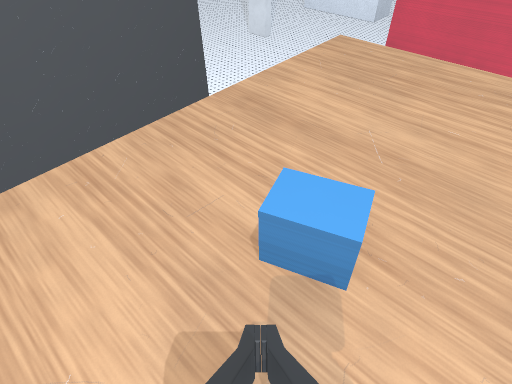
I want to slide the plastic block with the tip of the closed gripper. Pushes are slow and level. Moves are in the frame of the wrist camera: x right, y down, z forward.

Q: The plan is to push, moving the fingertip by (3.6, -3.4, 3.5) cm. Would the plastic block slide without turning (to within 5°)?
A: No

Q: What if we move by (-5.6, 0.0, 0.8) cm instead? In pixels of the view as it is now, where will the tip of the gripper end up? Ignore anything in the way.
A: (132, 330)
